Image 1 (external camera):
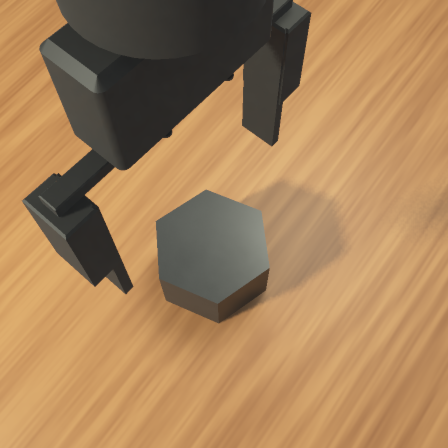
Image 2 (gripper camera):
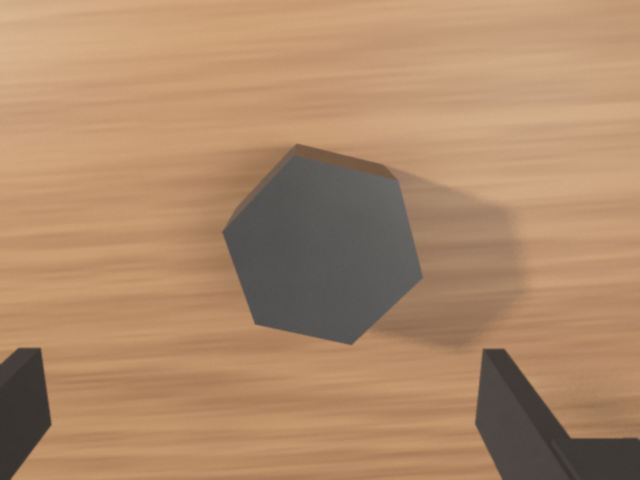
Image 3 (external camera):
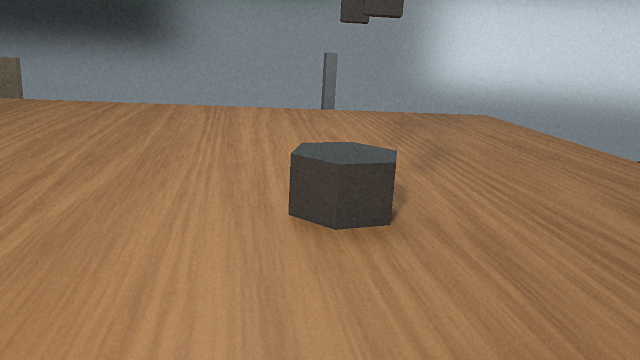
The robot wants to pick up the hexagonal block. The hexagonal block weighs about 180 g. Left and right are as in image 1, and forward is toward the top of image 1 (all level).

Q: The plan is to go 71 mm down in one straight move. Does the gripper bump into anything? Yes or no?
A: No
